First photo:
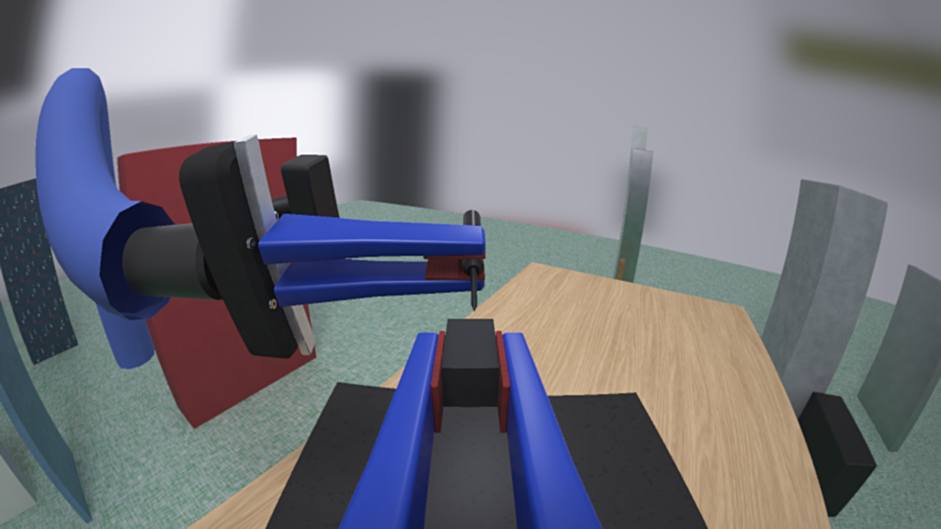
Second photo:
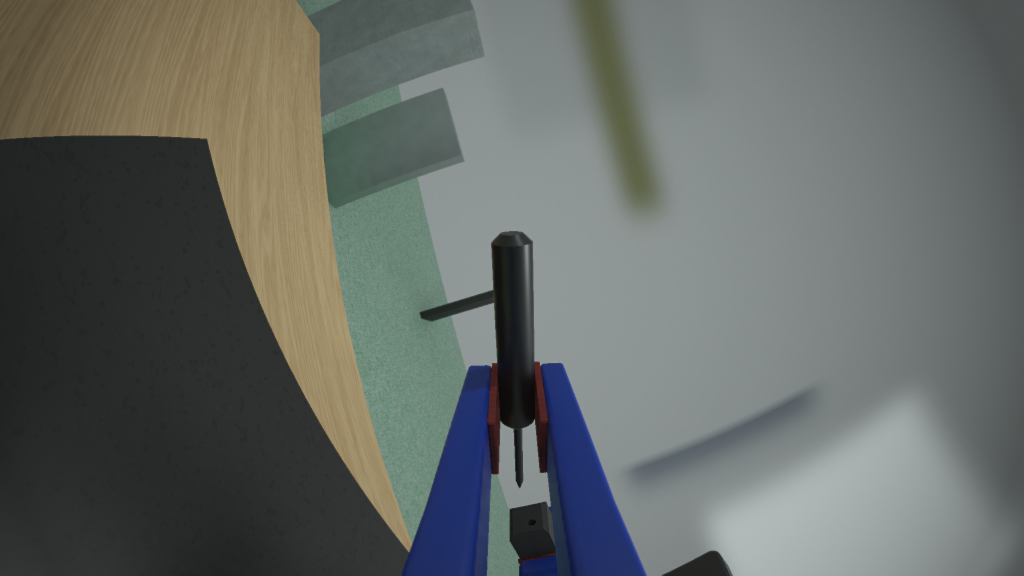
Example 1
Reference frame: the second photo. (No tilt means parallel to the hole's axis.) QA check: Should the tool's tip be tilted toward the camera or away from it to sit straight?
The tip should be tilted 5° toward the camera.
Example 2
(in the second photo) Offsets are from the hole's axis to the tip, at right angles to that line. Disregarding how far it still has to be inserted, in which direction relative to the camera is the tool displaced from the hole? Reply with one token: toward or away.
away
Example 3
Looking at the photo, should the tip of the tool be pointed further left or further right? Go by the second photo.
It should be pointed further right.
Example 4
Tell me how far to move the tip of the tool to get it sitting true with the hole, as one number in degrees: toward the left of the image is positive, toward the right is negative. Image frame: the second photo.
-14°
